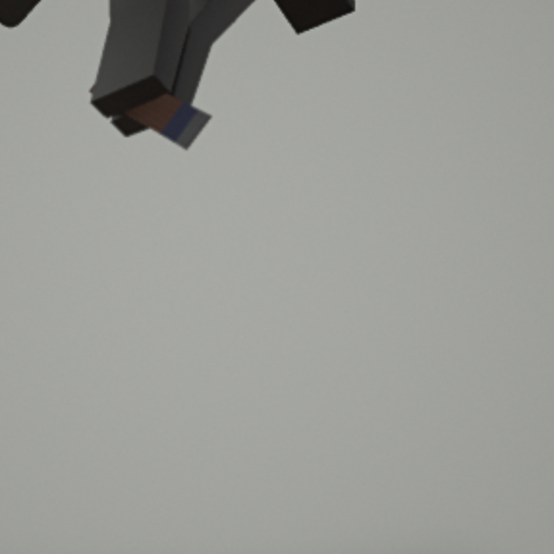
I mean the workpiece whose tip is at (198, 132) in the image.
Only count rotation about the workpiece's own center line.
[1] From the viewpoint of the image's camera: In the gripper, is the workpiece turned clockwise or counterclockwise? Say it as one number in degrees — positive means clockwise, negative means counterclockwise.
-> -5
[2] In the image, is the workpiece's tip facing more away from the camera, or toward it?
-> Toward
